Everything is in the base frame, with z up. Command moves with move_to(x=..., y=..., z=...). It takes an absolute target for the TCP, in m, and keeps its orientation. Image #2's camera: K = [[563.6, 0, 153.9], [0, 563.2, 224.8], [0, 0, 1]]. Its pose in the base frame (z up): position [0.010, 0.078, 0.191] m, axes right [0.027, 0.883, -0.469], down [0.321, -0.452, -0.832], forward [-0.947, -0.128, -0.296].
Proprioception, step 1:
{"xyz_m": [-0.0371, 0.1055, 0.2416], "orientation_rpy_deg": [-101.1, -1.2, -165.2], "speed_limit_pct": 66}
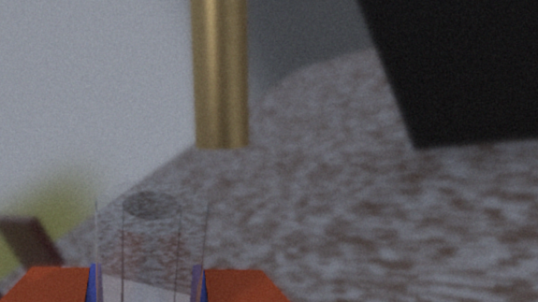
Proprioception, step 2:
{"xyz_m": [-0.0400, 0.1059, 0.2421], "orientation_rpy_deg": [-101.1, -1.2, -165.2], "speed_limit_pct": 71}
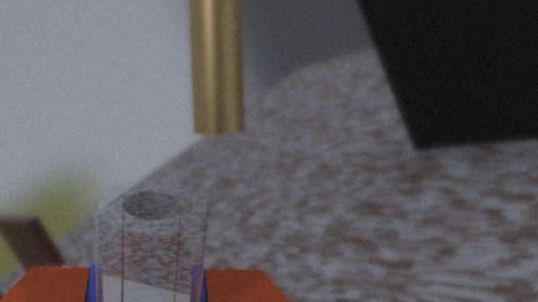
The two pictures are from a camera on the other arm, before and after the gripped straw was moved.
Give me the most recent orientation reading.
[-101.1, -1.2, -165.2]
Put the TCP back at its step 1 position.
move_to(x=-0.0371, y=0.1055, z=0.2416)
